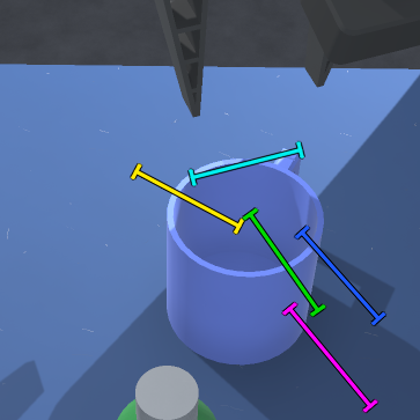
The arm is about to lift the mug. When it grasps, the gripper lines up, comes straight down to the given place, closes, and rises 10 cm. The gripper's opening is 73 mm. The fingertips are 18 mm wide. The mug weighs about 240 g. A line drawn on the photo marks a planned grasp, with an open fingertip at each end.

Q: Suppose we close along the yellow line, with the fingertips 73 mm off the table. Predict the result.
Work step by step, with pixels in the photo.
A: Open fingertips: [136, 171] and [238, 226]
Way in: clear.
The fingers overlap it by 13 mm from their tips.
Width at the pads: 4 mm
Once gripped, the pads press on it about 5° from head-on.
Weight: about 240 g
Center of mass: [244, 263], 41 mm horizontally from the middle of where it's gripped
The pads can hold that.
Answer: It's held firmly, and lifts cleanly.
